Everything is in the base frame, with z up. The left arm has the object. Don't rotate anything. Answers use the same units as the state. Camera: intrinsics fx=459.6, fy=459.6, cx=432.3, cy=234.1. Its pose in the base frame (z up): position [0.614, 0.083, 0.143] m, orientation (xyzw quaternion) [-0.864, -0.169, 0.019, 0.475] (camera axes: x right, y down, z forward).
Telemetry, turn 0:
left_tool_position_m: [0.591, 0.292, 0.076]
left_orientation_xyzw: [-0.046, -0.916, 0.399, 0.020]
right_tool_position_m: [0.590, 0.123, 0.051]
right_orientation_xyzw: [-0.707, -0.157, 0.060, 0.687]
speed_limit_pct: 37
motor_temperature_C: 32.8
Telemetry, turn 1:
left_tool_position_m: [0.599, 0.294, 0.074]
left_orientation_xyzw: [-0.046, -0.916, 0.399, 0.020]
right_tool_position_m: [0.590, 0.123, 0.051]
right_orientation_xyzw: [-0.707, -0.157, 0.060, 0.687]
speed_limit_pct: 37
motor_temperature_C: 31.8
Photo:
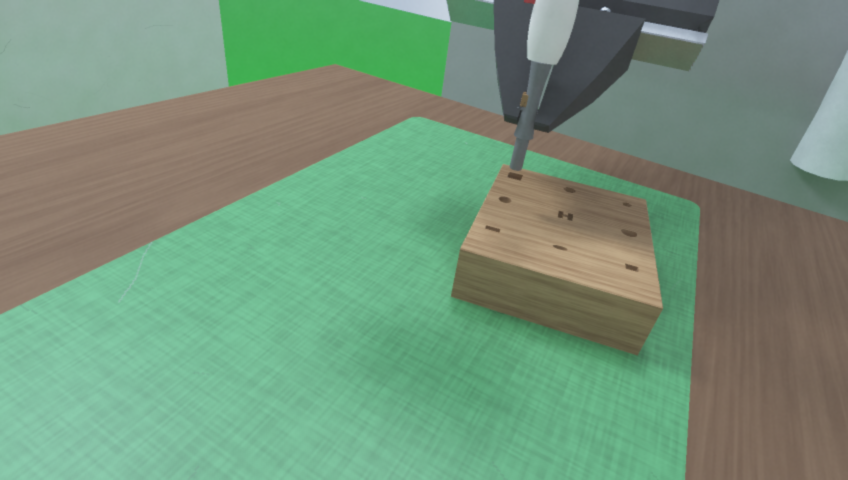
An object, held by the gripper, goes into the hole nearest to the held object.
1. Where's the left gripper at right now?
[0.599, 0.294, 0.074]
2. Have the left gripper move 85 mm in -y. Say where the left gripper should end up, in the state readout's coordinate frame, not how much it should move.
[0.599, 0.209, 0.074]
